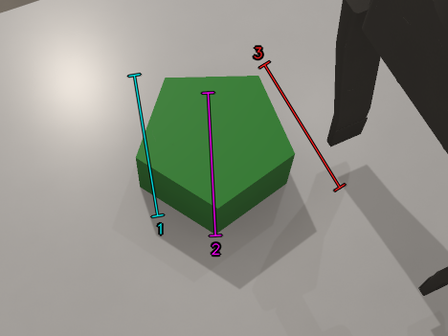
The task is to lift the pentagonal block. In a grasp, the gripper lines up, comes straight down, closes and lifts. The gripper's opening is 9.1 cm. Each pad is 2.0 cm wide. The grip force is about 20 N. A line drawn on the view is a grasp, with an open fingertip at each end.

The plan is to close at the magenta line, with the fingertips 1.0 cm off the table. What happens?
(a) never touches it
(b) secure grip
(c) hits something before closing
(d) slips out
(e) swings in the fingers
b
